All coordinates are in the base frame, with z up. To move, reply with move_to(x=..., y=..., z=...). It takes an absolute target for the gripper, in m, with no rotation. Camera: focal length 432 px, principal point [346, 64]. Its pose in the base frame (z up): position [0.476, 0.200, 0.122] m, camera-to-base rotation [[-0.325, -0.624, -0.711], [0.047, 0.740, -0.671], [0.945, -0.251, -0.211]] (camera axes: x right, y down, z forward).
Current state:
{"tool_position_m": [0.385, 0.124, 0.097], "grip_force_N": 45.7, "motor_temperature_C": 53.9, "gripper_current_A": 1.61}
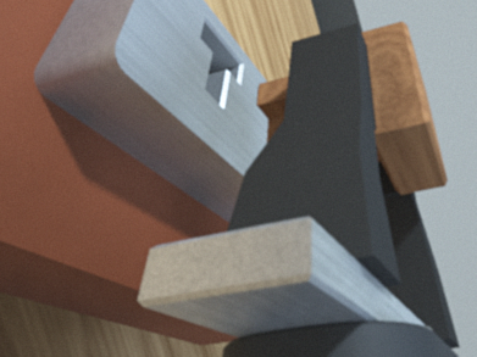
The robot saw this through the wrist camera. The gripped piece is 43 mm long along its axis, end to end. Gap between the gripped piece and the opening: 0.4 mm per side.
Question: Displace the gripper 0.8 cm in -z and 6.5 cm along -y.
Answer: move_to(x=0.385, y=0.059, z=0.089)

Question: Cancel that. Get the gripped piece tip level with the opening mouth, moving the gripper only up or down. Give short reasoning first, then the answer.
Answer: Now at [0.385, 0.124, 0.097]
Move by [0.000, 0.000, -0.020]
x: 0.385 + 0.000 = 0.385
y: 0.124 + 0.000 = 0.124
z: 0.097 - 0.020 = 0.077
Answer: move_to(x=0.385, y=0.124, z=0.077)
